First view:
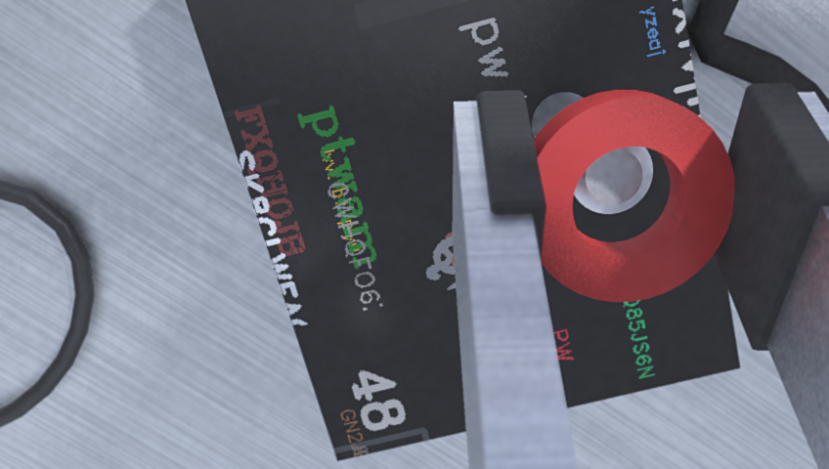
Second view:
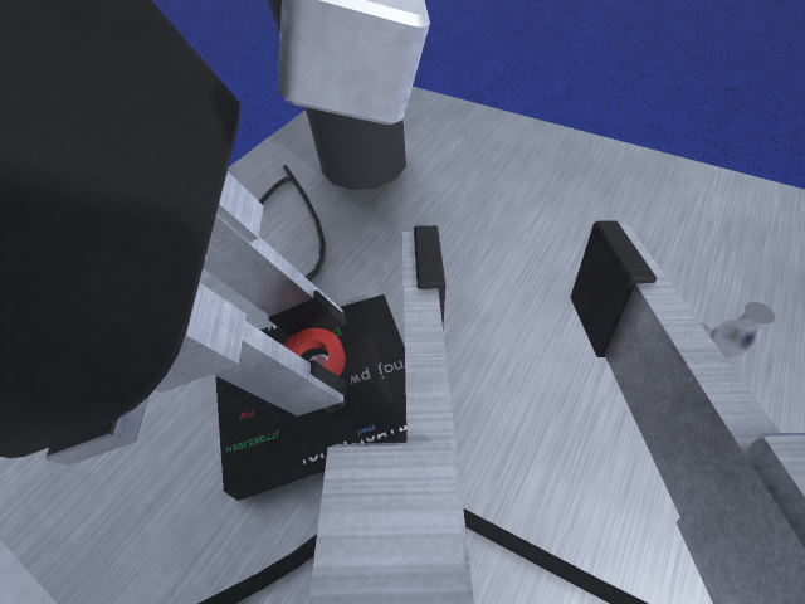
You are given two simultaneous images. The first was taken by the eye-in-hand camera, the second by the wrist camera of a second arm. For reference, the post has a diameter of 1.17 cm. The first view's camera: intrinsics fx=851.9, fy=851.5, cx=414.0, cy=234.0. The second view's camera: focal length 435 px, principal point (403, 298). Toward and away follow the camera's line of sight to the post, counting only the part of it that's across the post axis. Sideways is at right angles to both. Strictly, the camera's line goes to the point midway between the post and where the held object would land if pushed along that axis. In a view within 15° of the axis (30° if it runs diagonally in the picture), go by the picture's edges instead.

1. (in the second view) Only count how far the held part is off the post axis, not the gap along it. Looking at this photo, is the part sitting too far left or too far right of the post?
It's sitting too far left.
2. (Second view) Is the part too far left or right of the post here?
left
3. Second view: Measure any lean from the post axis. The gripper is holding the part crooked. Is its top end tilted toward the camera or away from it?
toward
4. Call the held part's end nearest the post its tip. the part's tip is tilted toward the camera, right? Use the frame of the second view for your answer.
no
